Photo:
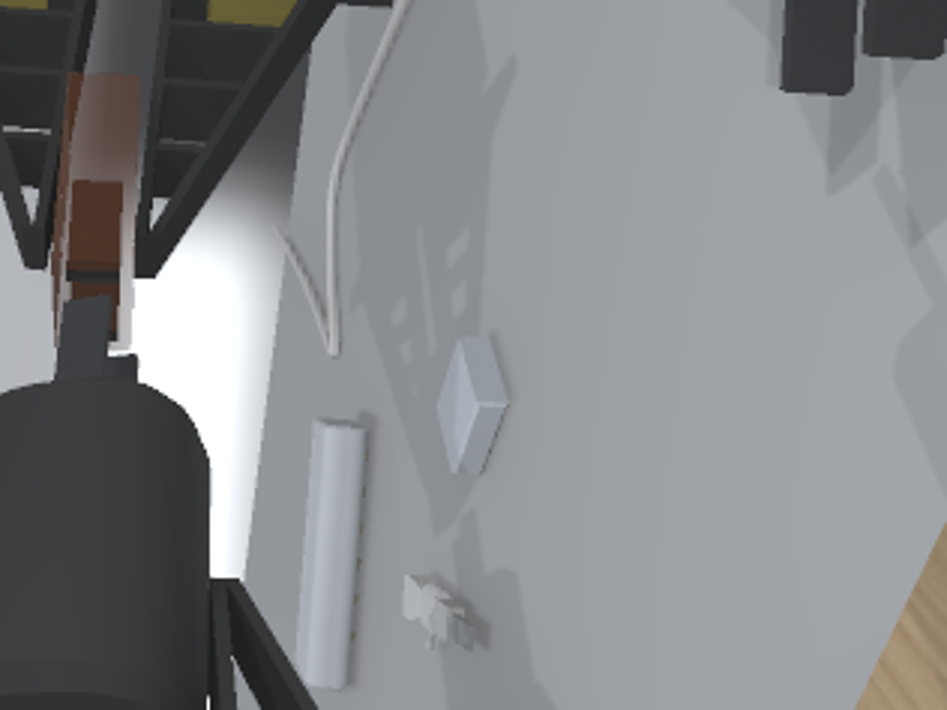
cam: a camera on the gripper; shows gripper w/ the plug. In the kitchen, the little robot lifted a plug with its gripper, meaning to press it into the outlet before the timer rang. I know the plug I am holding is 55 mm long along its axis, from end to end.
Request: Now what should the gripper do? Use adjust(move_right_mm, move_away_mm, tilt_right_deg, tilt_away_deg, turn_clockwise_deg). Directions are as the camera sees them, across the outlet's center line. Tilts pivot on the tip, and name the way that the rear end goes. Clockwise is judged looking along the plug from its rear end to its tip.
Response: adjust(-1.5, 1.7, 2, 0, 18)
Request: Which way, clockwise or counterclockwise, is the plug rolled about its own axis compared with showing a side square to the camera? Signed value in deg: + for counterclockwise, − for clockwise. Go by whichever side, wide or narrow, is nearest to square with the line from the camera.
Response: 21
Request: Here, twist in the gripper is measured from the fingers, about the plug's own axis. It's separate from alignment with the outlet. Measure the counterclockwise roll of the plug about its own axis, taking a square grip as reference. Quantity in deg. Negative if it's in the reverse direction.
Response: 18
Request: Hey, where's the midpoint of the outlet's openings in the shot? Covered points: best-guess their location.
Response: (92, 307)
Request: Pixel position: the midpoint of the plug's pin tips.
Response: (102, 329)
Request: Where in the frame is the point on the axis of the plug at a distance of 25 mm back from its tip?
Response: (87, 488)
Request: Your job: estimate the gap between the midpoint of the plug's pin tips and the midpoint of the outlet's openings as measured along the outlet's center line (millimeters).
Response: 5.2
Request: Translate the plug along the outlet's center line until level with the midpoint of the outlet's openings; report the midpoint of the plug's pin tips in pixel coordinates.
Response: (104, 300)
